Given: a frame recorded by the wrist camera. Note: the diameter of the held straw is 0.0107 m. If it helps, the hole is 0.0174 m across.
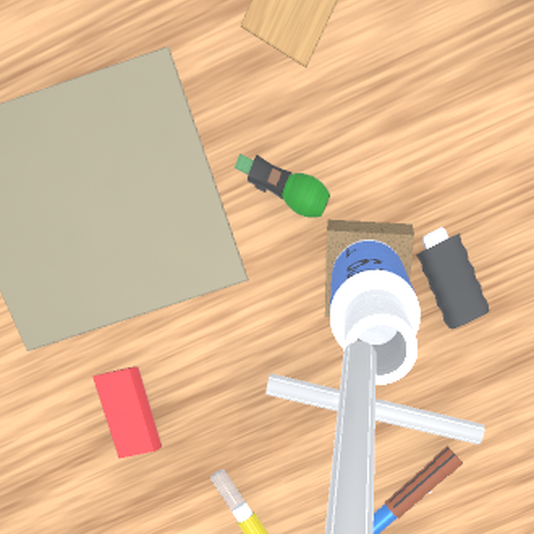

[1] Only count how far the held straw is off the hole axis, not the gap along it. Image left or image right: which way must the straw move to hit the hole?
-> Image right
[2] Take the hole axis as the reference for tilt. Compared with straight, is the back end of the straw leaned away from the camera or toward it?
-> Away from the camera
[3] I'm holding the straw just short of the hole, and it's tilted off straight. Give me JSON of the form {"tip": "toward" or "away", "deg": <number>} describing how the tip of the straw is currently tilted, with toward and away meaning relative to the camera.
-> {"tip": "toward", "deg": 9}
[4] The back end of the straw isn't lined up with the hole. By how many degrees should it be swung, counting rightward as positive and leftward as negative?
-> +5°
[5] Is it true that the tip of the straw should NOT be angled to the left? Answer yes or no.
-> no
